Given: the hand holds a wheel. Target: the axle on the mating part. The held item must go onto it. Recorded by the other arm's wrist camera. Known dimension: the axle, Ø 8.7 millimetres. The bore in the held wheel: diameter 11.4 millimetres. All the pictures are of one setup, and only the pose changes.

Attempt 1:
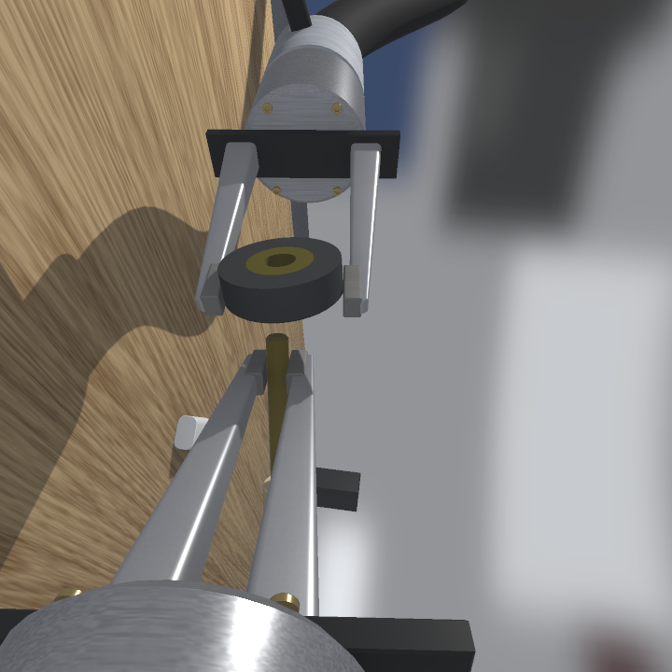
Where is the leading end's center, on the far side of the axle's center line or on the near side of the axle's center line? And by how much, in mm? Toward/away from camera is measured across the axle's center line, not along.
Near side, 2.0 mm

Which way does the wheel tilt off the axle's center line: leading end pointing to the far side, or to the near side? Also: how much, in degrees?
Far side, 17°
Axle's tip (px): (277, 335)
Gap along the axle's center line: 16.6 mm

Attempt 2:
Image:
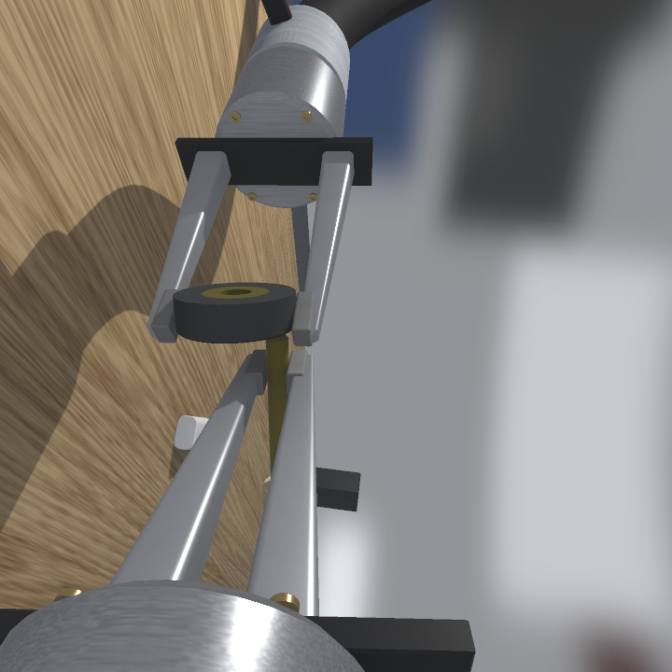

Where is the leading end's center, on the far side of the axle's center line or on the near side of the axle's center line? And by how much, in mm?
Near side, 0.7 mm

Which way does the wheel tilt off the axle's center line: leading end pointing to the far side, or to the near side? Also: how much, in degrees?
0°
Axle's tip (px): (277, 335)
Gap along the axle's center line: 4.0 mm

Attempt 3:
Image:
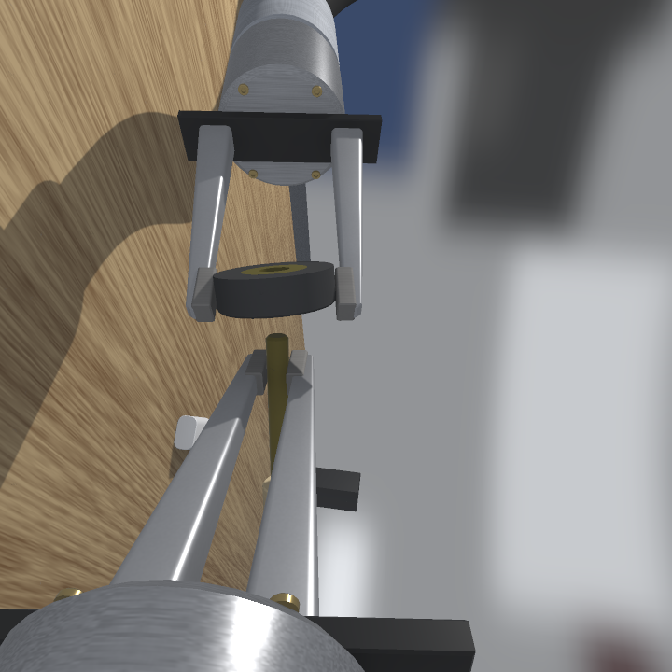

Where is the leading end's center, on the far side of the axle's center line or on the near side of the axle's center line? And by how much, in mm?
Near side, 1.4 mm

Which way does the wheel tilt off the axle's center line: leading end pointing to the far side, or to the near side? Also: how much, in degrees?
Near side, 1°
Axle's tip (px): (277, 335)
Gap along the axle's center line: 12.1 mm
